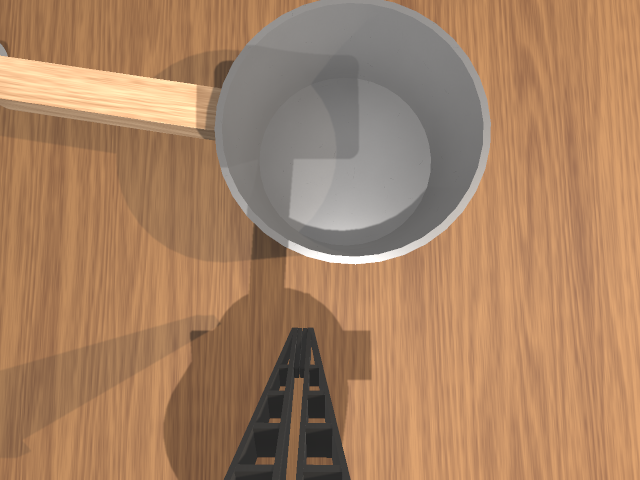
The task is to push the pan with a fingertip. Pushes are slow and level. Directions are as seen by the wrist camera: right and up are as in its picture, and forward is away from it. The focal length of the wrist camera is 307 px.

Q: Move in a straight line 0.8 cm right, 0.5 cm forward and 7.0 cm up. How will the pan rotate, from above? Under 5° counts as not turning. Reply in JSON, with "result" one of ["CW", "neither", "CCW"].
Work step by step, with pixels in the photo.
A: The push goes from (302, 332) to (319, 192).
In the photo, it goes mostly up.
The center of mass is at (330, 148). Projected to the push's height, it's at (331, 132).
The push's line passes through the center of mass.
Pushing up, through the center of mass, slides it with almost no turn.
Answer: {"result": "neither"}

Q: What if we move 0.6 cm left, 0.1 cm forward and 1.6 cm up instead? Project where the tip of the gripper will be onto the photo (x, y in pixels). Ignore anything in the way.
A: (291, 299)

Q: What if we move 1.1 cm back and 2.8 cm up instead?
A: (301, 278)

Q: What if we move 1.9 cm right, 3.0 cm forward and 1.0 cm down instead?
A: (337, 334)

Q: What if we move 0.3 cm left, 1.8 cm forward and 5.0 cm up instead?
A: (298, 231)

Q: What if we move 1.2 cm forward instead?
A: (304, 325)
